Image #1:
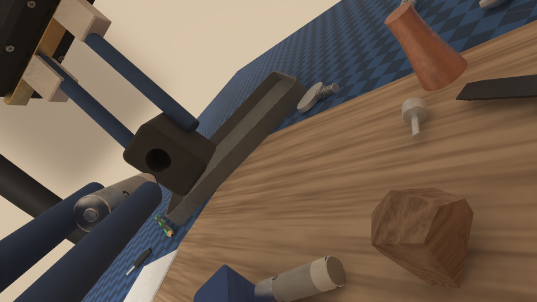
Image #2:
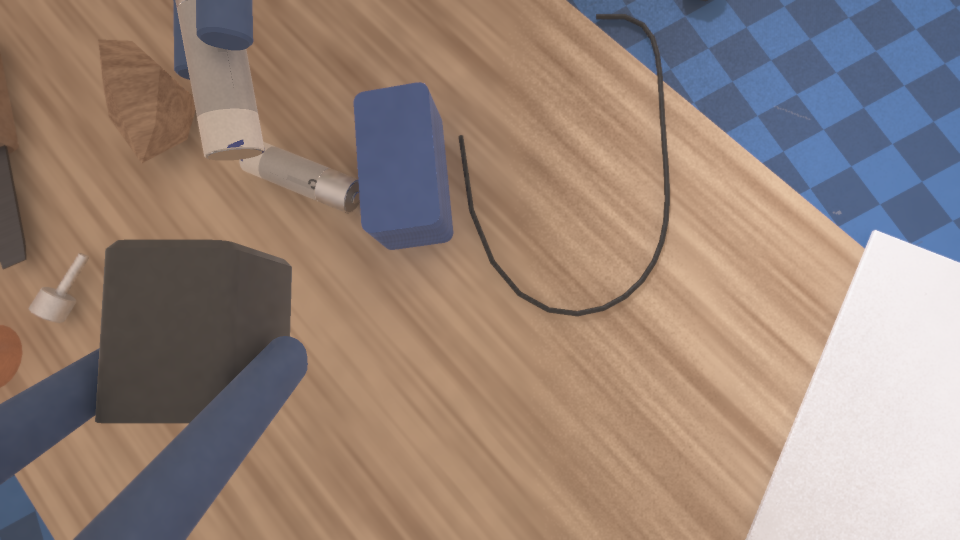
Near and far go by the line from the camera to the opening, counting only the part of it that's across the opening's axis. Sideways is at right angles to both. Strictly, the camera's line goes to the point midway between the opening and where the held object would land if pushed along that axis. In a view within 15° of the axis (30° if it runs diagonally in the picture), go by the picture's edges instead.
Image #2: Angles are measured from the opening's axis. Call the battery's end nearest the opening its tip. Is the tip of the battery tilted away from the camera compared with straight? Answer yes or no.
yes
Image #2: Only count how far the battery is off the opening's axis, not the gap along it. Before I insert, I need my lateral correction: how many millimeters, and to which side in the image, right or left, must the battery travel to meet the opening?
4.9 mm, left
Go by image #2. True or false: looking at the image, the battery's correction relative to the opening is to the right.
False
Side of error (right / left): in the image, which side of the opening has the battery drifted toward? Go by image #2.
Right
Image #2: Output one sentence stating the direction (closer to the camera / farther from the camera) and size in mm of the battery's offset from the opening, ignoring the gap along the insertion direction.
The battery is 2.1 mm farther from the camera.
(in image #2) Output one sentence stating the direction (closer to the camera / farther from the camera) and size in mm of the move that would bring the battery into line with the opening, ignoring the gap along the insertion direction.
Move it 2.1 mm closer to the camera.
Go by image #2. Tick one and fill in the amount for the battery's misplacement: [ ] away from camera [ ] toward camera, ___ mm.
Away from camera, 2.1 mm
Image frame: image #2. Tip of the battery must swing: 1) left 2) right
1
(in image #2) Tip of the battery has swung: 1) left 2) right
2
